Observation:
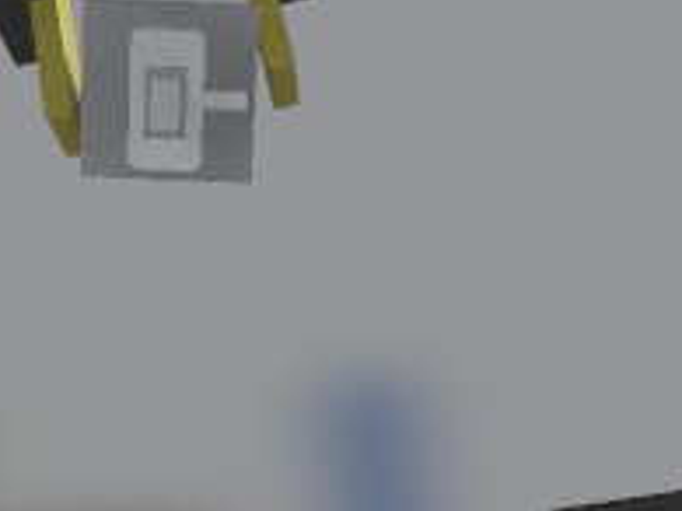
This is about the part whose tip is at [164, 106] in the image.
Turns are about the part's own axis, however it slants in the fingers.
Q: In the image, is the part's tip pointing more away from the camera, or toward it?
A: toward
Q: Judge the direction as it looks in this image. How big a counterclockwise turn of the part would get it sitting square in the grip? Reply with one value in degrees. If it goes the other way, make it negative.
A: 15
